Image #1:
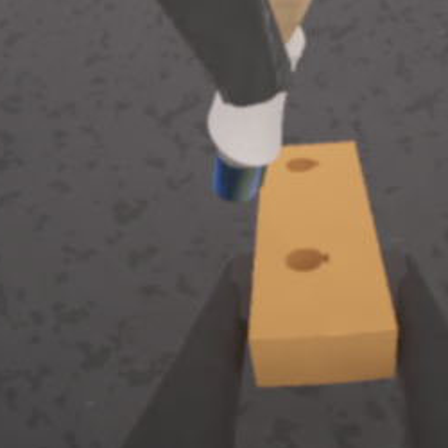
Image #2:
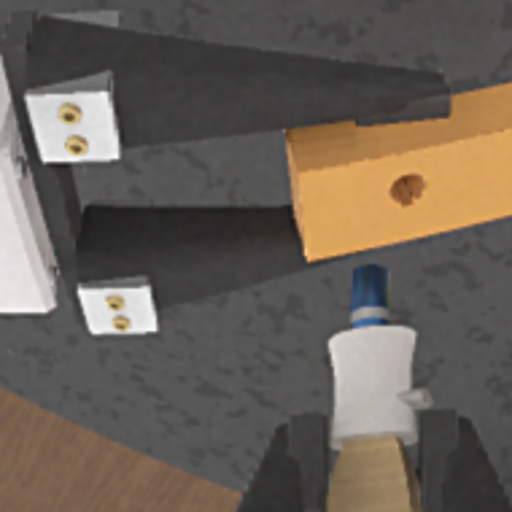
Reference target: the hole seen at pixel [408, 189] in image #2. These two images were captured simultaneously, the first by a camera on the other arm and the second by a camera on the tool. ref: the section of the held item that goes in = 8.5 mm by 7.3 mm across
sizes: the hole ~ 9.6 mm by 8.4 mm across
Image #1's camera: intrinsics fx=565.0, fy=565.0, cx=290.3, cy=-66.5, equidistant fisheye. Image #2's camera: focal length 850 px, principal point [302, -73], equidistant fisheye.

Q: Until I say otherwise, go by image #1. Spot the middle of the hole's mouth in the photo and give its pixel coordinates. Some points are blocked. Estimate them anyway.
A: [304, 258]

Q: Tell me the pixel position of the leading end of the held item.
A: [234, 187]

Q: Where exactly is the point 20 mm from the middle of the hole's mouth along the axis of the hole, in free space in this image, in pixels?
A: [299, 185]

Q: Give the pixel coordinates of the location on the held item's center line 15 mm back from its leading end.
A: [245, 123]

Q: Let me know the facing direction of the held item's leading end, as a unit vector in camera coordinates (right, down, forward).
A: [-0.17, 0.92, 0.35]

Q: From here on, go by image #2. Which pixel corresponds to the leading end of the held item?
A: [370, 273]

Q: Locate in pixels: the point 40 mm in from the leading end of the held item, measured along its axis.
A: [374, 483]

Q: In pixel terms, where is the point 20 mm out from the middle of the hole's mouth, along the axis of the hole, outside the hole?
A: [436, 251]

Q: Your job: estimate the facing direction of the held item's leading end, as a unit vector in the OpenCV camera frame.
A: [0.02, -0.63, 0.78]

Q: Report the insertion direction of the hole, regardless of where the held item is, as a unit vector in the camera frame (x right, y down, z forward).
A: [-0.19, -0.40, 0.89]

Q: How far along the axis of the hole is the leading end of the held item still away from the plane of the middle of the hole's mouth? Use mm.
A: 30.8 mm

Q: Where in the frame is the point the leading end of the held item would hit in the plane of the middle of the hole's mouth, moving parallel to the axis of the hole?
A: [333, 168]

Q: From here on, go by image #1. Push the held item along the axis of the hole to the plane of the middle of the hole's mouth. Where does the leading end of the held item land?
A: [251, 311]

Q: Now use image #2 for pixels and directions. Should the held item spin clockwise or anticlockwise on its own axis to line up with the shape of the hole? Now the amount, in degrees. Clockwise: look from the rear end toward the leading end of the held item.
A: clockwise, 22°

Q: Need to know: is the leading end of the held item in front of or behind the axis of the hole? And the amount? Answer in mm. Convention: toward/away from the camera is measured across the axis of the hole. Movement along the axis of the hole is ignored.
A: in front, 14.3 mm

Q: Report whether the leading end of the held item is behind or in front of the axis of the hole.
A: in front

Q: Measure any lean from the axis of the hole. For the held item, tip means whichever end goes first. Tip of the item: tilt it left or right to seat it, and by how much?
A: Left by 16°

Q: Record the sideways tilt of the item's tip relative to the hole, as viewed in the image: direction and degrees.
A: Right, 16°

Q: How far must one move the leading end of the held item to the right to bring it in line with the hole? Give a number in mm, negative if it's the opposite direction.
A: 13.2

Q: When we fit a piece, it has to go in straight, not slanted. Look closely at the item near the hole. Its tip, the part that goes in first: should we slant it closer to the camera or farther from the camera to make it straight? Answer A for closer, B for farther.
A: B

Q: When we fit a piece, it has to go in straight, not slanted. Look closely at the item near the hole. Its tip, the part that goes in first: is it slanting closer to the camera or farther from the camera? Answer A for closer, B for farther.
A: A

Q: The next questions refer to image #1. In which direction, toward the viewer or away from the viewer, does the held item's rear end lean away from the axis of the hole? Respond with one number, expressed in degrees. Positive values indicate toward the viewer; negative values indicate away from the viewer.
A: 15

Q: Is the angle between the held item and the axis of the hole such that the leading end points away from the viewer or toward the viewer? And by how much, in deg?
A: away, 15°
